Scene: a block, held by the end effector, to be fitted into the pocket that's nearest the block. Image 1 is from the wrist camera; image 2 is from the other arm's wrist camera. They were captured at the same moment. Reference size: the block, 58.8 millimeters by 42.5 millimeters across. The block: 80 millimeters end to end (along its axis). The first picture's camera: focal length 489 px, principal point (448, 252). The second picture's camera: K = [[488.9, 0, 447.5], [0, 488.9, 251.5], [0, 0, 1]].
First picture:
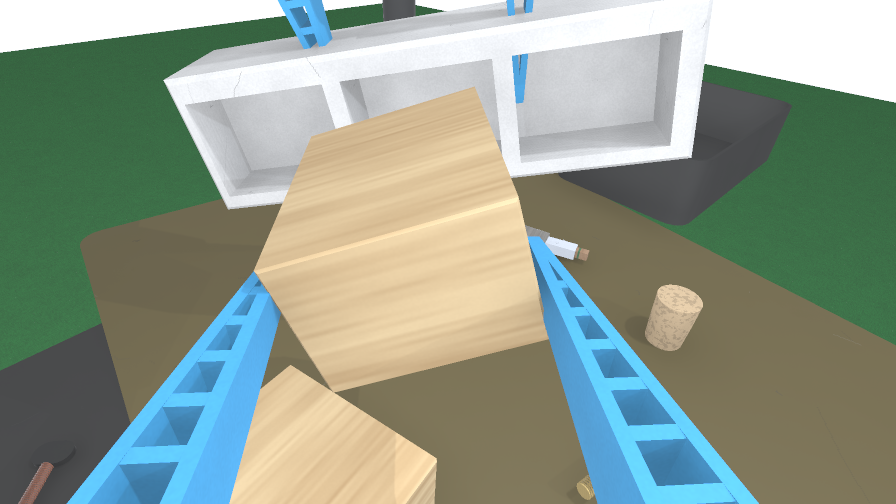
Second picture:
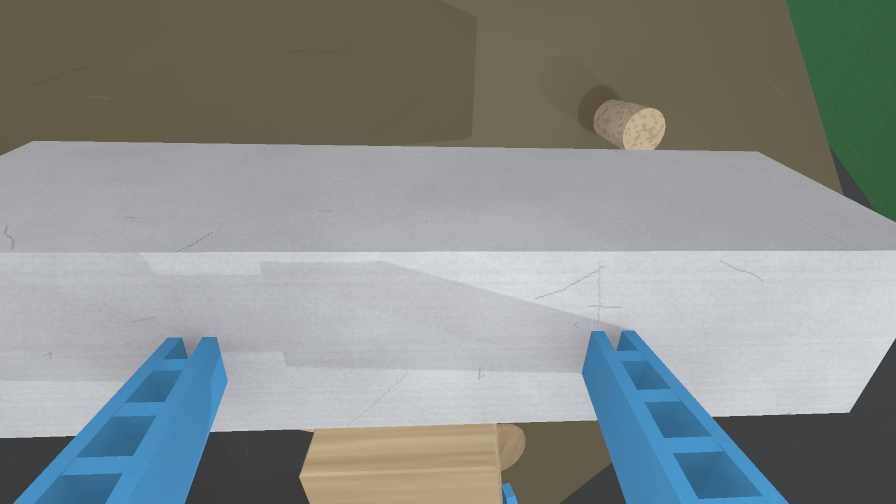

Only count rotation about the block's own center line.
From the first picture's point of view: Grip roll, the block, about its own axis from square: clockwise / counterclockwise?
counterclockwise
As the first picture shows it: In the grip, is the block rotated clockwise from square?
no
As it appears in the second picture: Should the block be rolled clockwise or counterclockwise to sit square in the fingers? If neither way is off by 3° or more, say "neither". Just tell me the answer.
counterclockwise
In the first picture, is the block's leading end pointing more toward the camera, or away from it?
away
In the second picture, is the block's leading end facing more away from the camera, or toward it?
toward
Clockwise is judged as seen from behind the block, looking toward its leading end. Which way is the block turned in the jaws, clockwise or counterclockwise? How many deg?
counterclockwise, 17°
